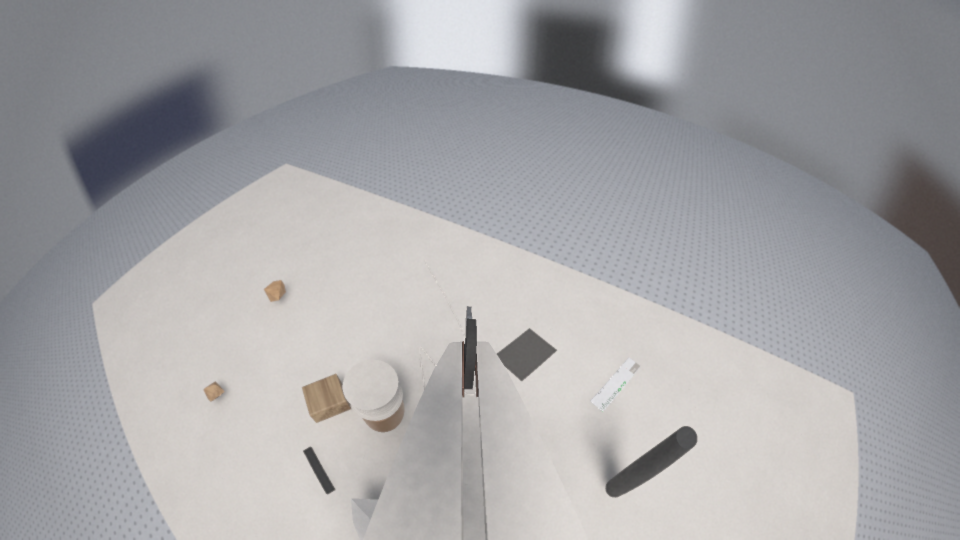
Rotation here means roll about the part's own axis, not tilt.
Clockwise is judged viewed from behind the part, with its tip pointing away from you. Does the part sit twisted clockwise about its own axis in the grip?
Yes
